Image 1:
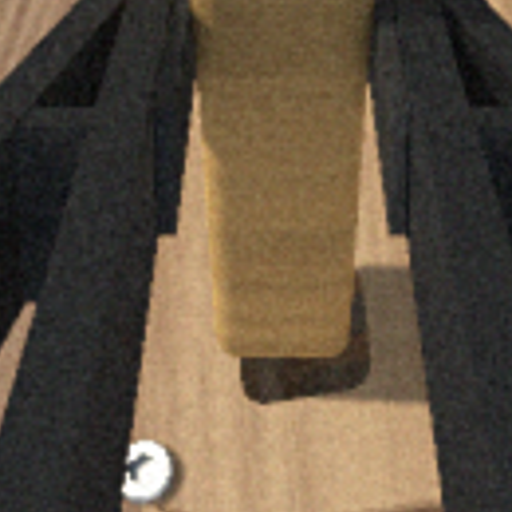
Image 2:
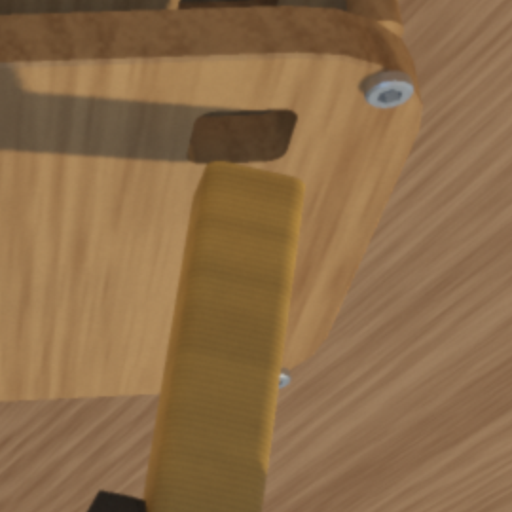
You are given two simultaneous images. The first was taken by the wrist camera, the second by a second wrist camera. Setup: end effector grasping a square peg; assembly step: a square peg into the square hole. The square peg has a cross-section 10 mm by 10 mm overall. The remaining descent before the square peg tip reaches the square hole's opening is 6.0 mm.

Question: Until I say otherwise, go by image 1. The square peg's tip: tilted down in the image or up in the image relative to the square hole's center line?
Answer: Down
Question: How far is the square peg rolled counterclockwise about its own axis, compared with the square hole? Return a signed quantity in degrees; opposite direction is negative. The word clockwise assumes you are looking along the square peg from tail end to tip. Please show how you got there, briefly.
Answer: Across its tip, its midline runs from (216, 294) to (348, 294)
Matched to the square hole, that would run from (216, 298) to (348, 289)
So it's rolled about 4° clockwise
Answer: -4
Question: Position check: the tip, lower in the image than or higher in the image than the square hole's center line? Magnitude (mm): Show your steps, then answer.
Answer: Tip at (282, 294), square hole at (302, 332)
Gap along the axis ≈ 6.0 mm
Pushed straight in, it lands at (301, 324)
Its miss has a component of 8.2 px up in the image
Scale that way ≈ 12.25 px/mm
Offset = 8.2 / 12.25 = 0.7 mm
Answer: 0.7 mm higher
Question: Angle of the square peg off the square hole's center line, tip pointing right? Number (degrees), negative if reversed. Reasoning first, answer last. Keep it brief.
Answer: Tip at (282, 294)
30 mm back along its center line: (282, 86)
If it were straight, that would be at (163, 105)
The difference has a component of 115.7 px right
At about 15.51 px/mm, that's 115.7 / 15.51 = 7.5 mm
Its tail end leans asin(7.5 / 30) = 14° that way, so its tip points left
Answer: -14
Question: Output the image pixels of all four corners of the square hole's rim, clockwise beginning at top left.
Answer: (235, 282), (360, 259), (374, 386), (242, 408)
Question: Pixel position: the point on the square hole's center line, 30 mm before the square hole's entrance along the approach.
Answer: (192, 158)
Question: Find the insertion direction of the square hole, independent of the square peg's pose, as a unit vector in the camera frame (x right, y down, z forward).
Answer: [0.25, 0.58, 0.78]
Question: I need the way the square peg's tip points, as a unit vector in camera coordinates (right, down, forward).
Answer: [0.00, 0.62, 0.79]
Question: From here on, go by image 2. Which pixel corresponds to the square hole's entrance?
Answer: (241, 137)
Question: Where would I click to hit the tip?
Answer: (248, 192)
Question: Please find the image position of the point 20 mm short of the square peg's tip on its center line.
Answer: (220, 375)
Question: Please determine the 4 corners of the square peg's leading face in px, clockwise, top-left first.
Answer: (208, 157), (309, 180), (285, 226), (189, 205)
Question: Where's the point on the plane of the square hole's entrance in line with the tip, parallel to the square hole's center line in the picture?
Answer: (240, 140)
